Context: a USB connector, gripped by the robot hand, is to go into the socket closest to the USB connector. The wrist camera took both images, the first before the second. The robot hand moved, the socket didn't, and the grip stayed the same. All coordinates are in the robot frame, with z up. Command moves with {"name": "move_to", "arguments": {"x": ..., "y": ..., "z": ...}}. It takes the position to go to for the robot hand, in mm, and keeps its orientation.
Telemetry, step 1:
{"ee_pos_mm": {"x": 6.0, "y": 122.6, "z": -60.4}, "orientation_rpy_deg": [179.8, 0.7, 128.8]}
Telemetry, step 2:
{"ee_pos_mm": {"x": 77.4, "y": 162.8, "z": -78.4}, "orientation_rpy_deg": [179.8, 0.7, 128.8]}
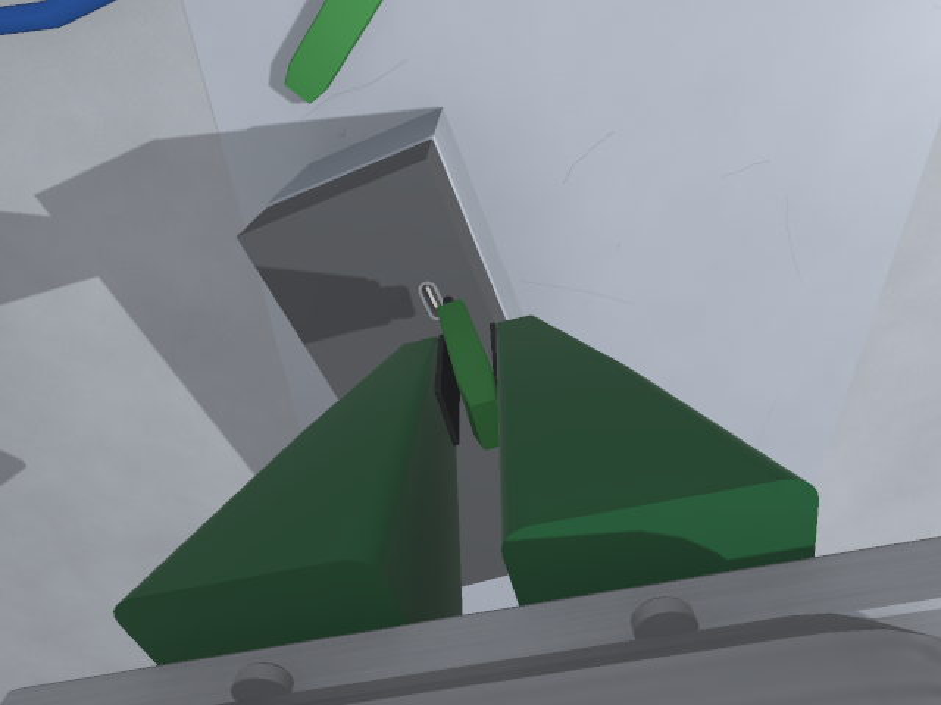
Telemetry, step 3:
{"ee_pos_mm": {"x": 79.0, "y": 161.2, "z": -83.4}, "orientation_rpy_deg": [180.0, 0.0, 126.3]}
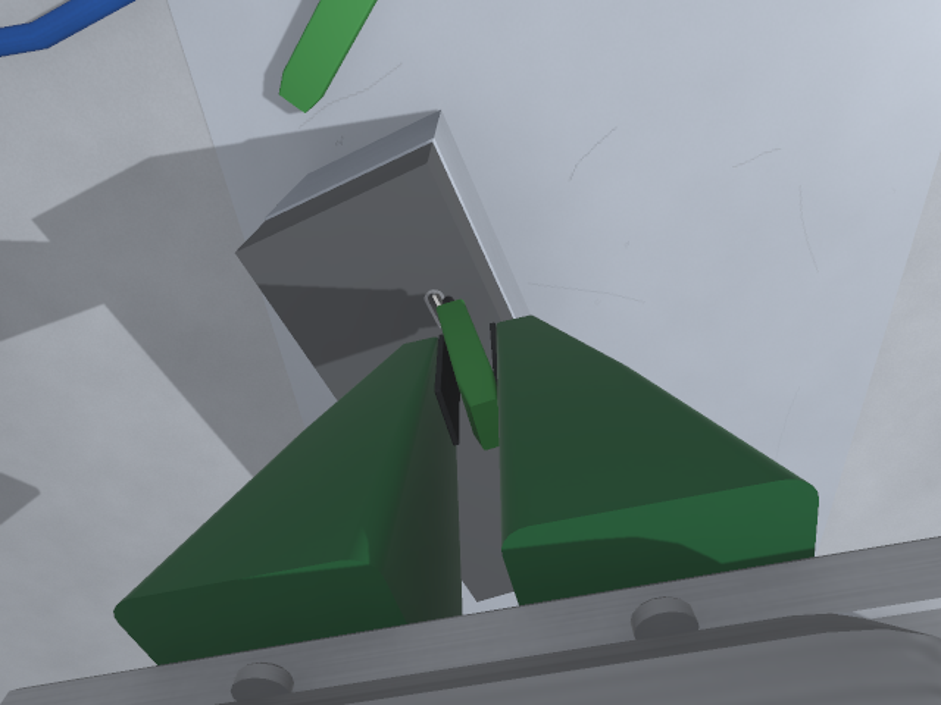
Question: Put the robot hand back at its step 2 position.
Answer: {"name": "move_to", "arguments": {"x": 77.4, "y": 162.8, "z": -78.4}}
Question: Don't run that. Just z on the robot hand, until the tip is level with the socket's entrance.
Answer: {"name": "move_to", "arguments": {"x": 79.0, "y": 161.2, "z": -86.3}}
